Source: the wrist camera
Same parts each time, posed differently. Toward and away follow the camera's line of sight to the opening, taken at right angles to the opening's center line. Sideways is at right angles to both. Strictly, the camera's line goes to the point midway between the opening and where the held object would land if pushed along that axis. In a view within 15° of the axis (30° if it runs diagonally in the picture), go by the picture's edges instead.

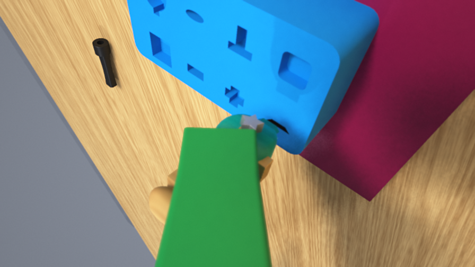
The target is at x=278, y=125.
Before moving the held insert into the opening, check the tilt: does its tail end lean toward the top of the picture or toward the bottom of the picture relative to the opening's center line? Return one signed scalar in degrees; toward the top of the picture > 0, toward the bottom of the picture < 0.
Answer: 2.6

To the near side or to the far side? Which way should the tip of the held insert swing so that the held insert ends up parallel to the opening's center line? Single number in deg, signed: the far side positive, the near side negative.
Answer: -6.9

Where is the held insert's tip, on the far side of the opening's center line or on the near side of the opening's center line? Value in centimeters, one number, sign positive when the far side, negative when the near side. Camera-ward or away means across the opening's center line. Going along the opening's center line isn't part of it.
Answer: -0.83

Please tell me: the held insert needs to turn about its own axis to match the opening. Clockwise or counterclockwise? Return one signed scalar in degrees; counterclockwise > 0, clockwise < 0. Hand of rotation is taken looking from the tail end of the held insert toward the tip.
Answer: 0.0

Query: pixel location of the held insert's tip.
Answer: x=269, y=123

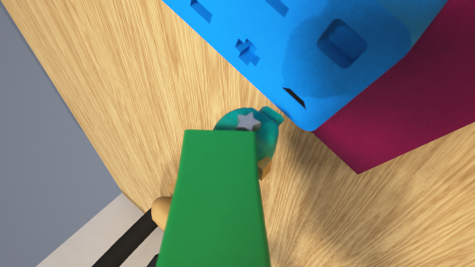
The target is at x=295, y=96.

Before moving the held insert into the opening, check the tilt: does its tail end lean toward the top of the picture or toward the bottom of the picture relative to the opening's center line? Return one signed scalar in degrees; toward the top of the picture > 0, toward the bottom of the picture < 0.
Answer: -0.5

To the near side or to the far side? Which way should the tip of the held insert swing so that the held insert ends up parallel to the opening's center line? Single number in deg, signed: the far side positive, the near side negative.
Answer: 4.6

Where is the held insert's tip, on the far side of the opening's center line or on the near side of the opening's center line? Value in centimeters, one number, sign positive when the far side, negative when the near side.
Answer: 0.62

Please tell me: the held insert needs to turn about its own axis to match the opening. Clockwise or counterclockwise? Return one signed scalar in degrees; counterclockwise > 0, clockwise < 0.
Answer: -17.5

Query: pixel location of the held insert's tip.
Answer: x=274, y=111

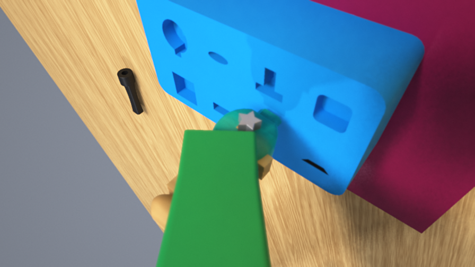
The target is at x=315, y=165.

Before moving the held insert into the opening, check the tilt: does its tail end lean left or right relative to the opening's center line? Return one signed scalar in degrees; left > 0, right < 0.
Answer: -0.2

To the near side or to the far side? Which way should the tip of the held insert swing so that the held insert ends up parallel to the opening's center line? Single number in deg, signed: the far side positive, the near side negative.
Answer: -0.1

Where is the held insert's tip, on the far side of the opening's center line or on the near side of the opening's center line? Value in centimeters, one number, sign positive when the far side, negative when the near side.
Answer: -0.99

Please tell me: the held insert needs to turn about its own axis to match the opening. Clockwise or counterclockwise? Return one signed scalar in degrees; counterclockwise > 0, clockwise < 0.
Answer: 5.3

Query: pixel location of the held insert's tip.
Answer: x=271, y=113

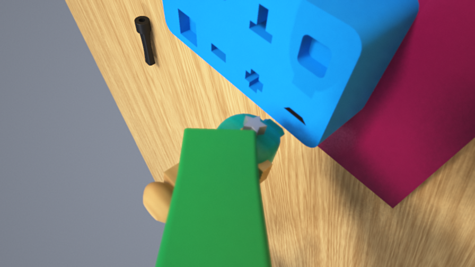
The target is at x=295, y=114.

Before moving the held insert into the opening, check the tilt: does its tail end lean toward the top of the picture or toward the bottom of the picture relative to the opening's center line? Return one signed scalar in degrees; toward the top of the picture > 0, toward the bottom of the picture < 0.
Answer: 0.6

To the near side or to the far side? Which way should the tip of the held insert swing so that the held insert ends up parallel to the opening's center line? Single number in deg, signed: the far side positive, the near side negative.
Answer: -8.8

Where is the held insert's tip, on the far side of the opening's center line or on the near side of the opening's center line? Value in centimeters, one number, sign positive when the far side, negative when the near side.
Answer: -0.17

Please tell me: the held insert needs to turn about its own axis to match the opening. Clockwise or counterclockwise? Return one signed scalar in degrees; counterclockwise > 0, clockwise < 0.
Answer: 1.0

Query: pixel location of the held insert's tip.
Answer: x=275, y=124

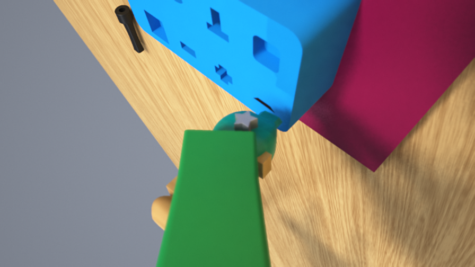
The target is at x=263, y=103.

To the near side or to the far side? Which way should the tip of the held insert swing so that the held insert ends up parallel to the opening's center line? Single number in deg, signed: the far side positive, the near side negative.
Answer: -10.2

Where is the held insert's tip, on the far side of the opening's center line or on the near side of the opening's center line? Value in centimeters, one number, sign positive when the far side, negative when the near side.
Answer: -1.37

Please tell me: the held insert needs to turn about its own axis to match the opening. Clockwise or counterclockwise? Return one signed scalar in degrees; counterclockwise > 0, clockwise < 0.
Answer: -9.1

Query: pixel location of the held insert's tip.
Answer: x=272, y=115

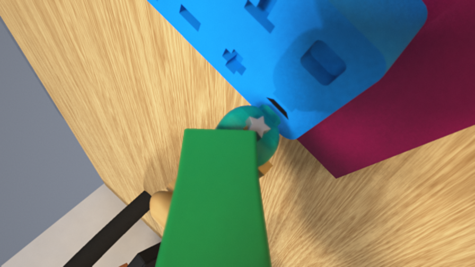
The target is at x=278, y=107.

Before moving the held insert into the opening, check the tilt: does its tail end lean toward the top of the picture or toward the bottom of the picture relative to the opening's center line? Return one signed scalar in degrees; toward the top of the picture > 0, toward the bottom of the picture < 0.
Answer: 0.0

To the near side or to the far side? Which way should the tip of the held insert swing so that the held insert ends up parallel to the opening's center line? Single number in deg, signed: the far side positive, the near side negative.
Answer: 0.1

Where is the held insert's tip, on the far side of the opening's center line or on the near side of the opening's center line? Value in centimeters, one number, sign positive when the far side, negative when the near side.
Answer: 0.00

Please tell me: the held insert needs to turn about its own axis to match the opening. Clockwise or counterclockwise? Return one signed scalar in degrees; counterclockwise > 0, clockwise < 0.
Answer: 0.0

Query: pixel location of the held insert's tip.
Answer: x=272, y=112

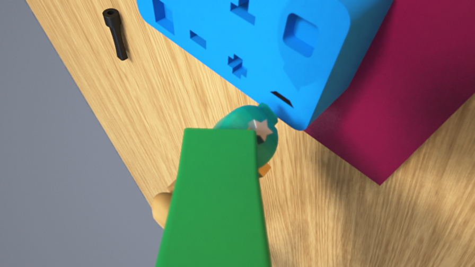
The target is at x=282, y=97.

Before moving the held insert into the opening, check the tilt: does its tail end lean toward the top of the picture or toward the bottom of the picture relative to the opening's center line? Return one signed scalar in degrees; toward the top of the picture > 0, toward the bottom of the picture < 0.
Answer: -4.8

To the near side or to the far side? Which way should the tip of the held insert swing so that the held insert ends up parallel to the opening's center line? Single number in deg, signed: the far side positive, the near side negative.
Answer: -1.5

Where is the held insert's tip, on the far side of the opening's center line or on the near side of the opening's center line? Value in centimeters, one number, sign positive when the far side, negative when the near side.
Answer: -0.19

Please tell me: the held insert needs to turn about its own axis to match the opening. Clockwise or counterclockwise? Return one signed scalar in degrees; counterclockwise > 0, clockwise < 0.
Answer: 29.5

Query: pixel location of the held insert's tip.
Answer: x=271, y=111

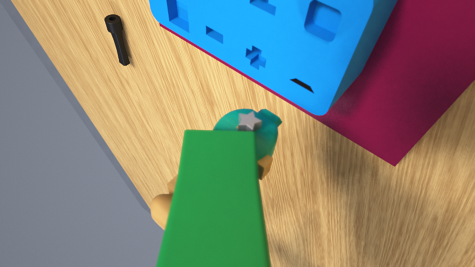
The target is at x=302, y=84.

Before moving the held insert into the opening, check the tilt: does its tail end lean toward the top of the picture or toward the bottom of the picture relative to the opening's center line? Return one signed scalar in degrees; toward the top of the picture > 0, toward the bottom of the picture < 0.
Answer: 0.0

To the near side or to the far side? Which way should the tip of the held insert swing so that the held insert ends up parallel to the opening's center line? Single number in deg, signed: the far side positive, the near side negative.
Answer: 0.0

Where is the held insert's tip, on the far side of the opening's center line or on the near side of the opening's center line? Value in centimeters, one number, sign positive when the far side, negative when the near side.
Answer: 0.00

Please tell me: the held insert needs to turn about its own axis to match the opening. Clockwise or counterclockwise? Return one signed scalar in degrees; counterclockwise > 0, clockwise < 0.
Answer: 0.0

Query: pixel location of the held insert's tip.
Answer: x=272, y=114
